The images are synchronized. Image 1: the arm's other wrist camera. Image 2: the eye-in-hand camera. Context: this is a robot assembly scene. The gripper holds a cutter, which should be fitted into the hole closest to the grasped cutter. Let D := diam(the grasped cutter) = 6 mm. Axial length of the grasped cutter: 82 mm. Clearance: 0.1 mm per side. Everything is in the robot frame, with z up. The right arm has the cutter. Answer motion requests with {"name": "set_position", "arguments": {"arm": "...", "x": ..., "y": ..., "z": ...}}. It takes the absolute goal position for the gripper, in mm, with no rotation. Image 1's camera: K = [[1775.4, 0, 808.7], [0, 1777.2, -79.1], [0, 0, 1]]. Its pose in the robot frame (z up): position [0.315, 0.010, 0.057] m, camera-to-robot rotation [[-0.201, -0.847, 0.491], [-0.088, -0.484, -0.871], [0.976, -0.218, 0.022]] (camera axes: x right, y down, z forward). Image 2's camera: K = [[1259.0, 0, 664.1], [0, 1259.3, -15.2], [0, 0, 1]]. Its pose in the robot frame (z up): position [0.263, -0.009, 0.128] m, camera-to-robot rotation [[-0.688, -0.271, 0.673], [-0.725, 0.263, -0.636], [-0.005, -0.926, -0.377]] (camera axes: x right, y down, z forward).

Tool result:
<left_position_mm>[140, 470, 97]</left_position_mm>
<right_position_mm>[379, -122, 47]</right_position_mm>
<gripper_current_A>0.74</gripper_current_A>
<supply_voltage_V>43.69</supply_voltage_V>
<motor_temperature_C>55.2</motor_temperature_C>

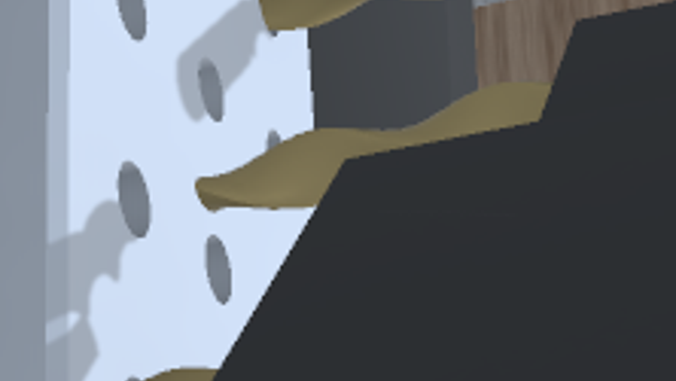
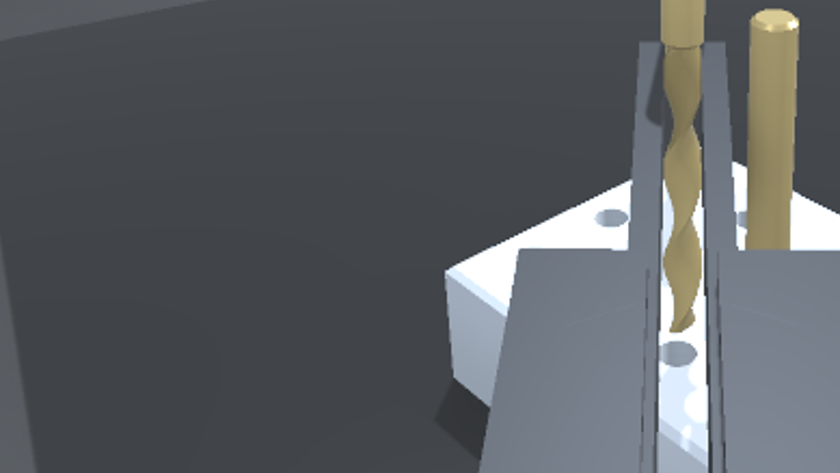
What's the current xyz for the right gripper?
[379, -122, 47]
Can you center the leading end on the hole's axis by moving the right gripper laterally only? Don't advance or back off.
{"name": "set_position", "arguments": {"arm": "right", "x": 380, "y": -122, "z": 47}}
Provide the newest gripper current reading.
0.74 A
